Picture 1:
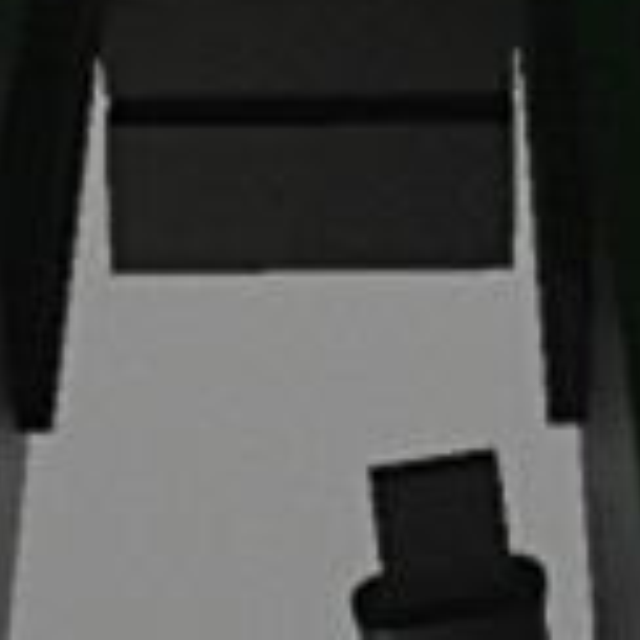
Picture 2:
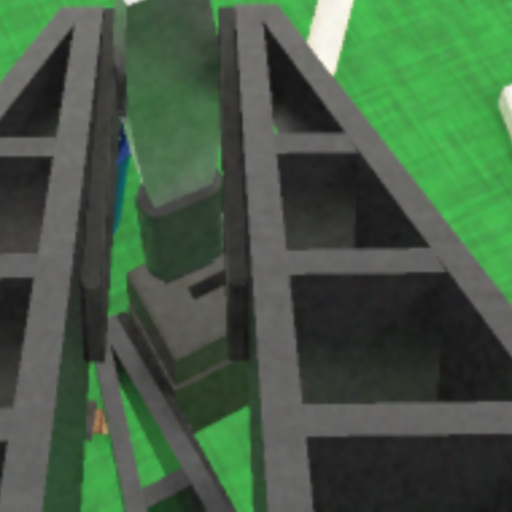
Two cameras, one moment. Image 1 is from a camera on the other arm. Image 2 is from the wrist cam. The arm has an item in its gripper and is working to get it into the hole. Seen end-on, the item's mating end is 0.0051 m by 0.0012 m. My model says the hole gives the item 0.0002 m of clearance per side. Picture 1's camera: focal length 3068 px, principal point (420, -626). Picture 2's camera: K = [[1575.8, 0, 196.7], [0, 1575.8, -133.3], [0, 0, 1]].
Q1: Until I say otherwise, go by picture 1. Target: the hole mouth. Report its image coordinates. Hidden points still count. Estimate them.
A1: (314, 188)
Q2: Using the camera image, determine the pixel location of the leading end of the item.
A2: (433, 465)
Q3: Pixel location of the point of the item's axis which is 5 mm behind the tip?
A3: (447, 577)
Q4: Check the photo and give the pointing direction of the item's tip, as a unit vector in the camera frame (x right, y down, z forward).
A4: [-0.11, -0.96, -0.26]
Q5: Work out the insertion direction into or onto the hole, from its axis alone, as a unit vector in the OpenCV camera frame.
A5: [0.00, -0.93, -0.37]
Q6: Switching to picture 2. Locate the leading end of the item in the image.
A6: (187, 268)
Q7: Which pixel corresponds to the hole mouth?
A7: (214, 282)
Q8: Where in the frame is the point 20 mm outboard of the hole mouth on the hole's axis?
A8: (219, 184)
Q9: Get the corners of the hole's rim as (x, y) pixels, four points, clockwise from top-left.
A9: (187, 287), (233, 264), (241, 276), (194, 300)
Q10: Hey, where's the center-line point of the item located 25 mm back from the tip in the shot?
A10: (178, 174)
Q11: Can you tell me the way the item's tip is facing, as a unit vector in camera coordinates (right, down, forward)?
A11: [0.02, 0.52, 0.85]
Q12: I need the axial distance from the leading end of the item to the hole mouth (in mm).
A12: 11.2
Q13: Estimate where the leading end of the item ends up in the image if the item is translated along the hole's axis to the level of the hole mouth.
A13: (185, 319)
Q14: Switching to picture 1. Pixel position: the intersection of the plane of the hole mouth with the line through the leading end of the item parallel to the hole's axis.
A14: (433, 224)
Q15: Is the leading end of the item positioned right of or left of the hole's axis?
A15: Right
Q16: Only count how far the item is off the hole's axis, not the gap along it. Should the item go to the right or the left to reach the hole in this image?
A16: The left
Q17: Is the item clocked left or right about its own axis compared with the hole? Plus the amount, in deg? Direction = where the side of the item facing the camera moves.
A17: 5 degrees right
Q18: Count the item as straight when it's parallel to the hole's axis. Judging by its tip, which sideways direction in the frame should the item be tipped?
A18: Right
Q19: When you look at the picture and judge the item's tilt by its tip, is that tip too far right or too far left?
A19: The tip is too far left.
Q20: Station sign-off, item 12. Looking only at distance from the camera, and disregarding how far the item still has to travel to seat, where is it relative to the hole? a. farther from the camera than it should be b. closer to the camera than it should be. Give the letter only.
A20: b
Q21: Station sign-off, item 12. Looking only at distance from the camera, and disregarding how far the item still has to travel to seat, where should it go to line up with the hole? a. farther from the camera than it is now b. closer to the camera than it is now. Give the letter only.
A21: a
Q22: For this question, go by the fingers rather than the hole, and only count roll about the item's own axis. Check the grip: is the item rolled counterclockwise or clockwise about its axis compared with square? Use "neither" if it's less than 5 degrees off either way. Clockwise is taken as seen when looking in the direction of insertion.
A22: Counterclockwise
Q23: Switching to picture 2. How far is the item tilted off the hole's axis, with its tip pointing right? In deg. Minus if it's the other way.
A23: 2
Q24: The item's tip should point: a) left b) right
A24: a
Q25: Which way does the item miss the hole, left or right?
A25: left
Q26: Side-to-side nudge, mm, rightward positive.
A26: 2.7 mm
